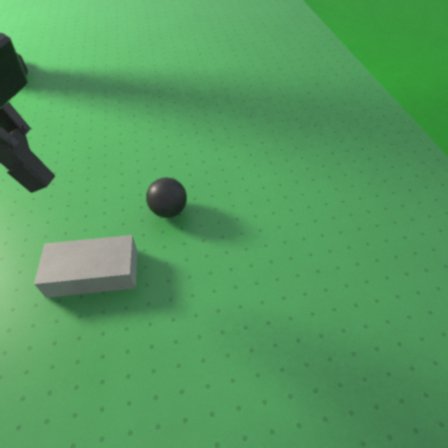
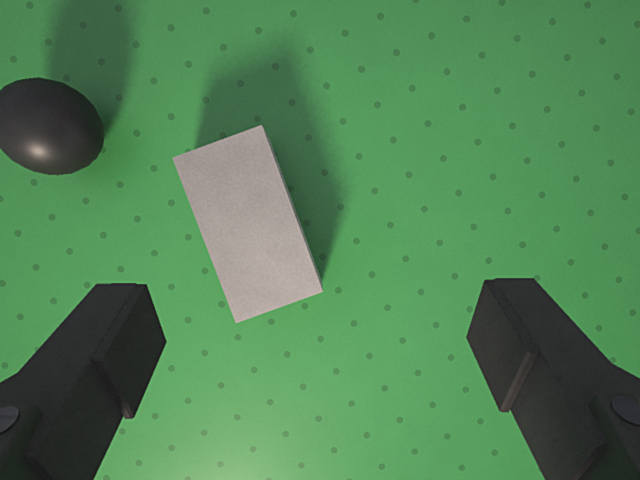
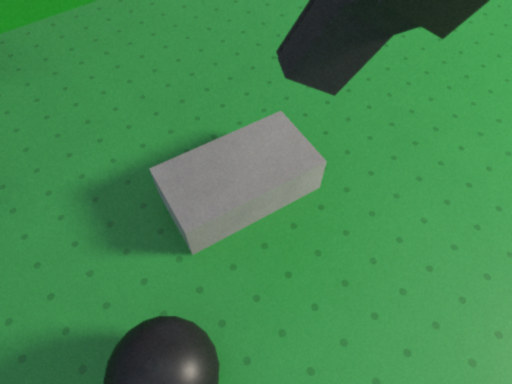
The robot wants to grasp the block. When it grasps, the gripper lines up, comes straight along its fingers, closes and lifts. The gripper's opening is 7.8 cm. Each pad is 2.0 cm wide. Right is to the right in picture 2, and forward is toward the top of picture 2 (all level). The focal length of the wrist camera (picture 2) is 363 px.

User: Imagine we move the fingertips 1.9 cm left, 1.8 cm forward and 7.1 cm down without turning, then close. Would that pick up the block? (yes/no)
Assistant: yes

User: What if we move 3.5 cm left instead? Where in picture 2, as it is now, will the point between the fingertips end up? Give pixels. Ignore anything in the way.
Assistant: (174, 312)

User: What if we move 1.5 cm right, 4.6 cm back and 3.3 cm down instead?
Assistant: (361, 419)

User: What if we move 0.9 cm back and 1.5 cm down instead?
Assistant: (316, 326)
